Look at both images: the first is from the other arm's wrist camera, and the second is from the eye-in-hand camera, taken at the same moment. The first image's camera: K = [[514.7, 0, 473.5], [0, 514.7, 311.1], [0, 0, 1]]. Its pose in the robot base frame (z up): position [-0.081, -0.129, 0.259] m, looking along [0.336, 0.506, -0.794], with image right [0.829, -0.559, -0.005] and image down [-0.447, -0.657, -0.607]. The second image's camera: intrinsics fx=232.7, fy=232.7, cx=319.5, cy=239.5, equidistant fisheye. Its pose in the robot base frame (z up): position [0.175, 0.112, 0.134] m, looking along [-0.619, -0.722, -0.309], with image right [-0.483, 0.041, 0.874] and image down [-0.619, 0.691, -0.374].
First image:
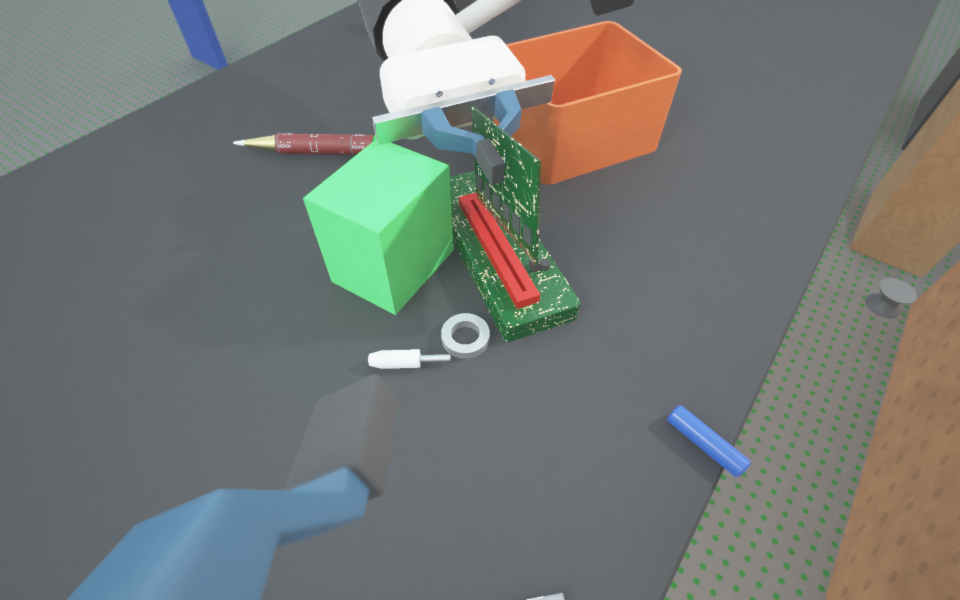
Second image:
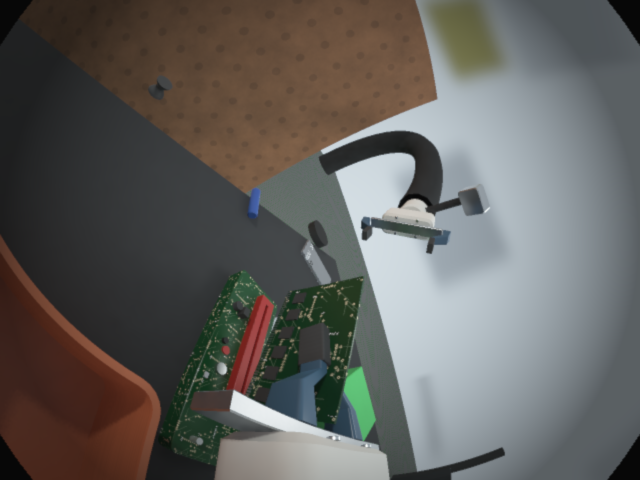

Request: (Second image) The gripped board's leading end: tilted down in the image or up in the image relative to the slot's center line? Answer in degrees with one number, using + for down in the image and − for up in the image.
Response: -9

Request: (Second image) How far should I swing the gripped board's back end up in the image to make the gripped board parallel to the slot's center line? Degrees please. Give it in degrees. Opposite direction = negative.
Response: 9

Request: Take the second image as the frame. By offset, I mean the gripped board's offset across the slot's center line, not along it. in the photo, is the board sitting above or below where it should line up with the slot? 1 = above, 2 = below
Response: 1

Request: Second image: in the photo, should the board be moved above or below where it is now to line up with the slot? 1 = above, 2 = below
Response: 2

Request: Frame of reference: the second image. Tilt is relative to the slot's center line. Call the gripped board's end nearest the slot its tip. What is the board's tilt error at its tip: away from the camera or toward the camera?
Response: The tip is off by 9° away from the camera.
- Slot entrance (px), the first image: x=496, y=241
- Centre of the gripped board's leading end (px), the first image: x=504, y=228
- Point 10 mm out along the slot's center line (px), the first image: x=496, y=230
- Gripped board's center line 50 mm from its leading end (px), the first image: x=502, y=150
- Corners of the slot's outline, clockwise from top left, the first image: x=470, y=200, x=474, y=200, x=525, y=288, x=522, y=289
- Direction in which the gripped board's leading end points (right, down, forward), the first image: [0.06, 0.76, 0.65]
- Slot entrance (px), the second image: x=253, y=352
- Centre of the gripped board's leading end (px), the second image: x=267, y=342
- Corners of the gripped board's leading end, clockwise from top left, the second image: x=287, y=293, x=288, y=295, x=244, y=400, x=242, y=399
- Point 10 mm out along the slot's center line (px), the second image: x=264, y=350
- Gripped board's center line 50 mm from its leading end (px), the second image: x=334, y=340
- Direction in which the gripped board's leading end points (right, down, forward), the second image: [-0.83, 0.27, 0.49]
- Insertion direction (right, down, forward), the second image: [-0.87, 0.37, 0.31]
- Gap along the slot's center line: 14.1 mm
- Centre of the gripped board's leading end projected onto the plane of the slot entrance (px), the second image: x=251, y=345
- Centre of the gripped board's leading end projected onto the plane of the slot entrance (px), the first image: x=503, y=244

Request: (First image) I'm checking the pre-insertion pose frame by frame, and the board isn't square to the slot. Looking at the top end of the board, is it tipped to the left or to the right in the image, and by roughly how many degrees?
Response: To the left, about 4°

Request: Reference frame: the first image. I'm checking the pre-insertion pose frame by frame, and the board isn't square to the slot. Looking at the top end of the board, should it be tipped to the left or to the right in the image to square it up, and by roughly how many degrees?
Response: To the right, about 4°
